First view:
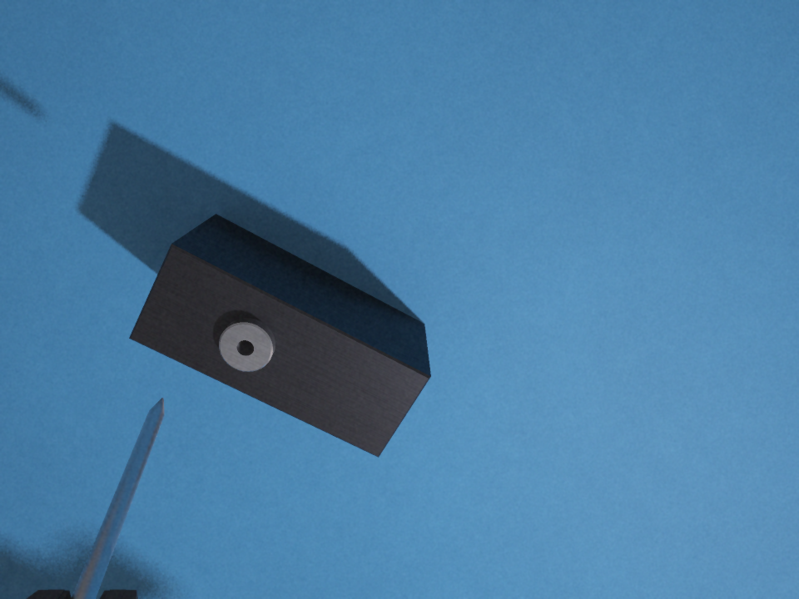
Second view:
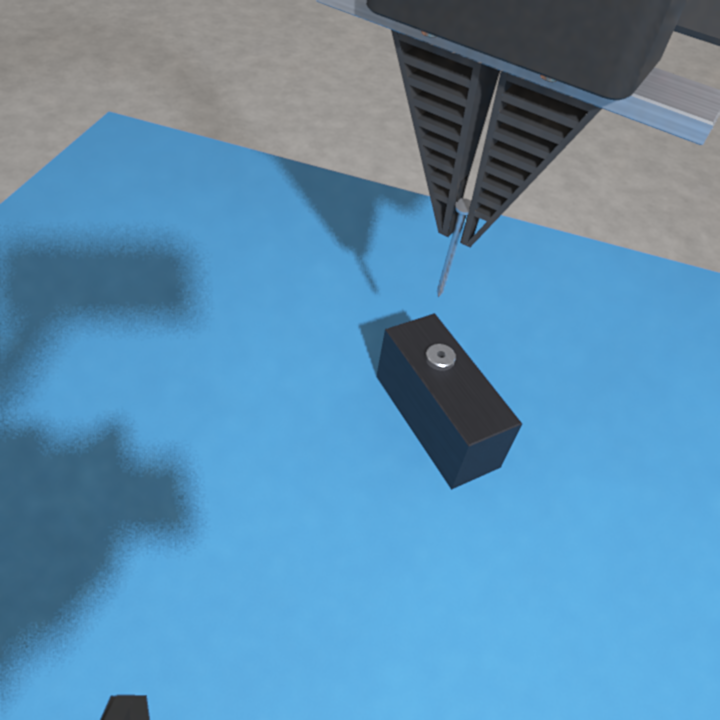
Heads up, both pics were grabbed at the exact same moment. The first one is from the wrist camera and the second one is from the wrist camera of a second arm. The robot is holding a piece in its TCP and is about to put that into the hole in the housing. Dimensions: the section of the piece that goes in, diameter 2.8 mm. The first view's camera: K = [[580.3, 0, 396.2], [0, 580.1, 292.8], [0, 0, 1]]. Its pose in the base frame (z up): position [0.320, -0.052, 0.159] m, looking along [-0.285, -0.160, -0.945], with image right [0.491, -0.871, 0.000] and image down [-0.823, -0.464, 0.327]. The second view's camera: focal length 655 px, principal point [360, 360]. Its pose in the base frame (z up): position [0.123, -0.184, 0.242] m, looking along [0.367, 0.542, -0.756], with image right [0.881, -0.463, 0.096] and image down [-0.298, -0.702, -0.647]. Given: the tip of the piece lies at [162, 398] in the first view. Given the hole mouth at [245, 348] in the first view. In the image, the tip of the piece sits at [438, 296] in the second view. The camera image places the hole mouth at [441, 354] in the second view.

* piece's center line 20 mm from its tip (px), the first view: [128, 484]
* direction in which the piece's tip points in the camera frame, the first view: [-0.08, -0.51, 0.86]
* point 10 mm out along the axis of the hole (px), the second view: [445, 338]
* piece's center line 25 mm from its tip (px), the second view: [449, 258]
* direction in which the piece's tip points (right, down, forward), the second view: [-0.06, 0.47, 0.88]
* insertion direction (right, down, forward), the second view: [-0.10, 0.65, 0.76]
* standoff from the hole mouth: 27.0 mm
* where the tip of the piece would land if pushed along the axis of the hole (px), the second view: [426, 342]
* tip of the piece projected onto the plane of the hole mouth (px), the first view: [207, 339]

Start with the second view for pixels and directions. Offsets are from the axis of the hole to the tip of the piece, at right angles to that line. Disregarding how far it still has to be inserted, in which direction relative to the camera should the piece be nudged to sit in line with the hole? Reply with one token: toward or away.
toward

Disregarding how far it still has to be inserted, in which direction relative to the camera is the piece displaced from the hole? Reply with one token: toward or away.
away

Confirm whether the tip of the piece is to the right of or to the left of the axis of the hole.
left

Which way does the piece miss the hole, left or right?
left

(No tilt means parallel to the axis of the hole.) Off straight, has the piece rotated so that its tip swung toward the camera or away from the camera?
Away from the camera

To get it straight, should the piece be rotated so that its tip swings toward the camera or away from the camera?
Toward the camera
